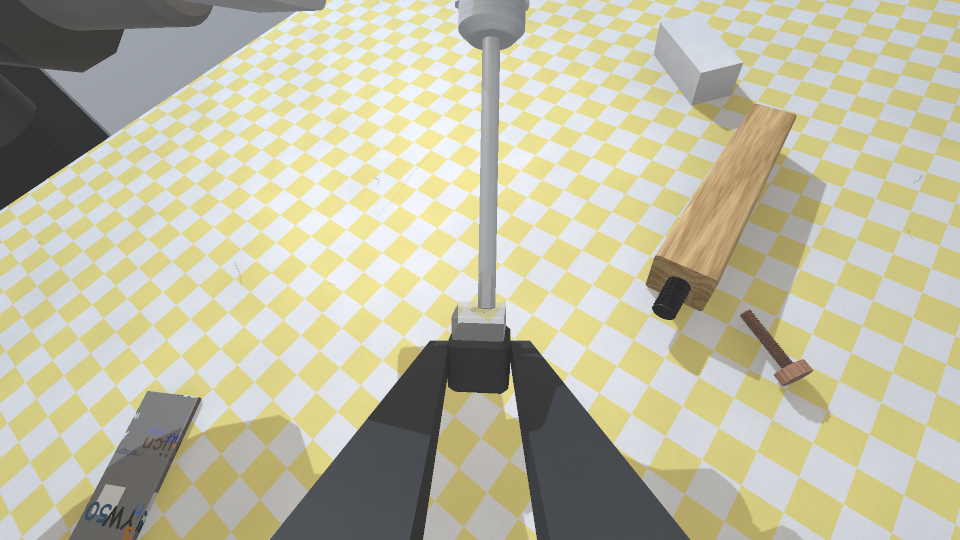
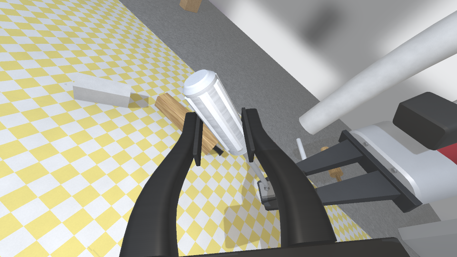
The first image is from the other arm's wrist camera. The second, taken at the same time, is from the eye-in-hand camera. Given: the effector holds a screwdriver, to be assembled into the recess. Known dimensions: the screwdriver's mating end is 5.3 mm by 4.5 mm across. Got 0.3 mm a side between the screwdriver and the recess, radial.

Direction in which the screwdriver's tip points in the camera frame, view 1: [-0.02, 1.00, 0.03]
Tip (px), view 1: (486, 308)
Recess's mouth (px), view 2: (266, 188)
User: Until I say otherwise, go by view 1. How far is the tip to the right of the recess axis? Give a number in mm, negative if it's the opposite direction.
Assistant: 2.0
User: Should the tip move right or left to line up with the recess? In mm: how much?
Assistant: Left, 2.0 mm
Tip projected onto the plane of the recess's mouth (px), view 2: (267, 186)
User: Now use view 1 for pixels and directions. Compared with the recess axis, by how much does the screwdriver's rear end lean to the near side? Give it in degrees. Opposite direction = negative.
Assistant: -13
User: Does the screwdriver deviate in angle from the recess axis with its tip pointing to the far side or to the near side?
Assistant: Near side
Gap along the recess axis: 0.6 mm
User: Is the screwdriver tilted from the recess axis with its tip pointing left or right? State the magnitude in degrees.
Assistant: Left, 1°
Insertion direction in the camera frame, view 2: [0.21, 0.69, 0.69]
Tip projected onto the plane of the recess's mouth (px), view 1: (486, 310)
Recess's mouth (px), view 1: (479, 308)
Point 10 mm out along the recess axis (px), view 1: (479, 276)
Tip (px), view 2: (267, 185)
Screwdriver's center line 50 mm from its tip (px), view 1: (489, 139)
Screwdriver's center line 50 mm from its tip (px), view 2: (252, 164)
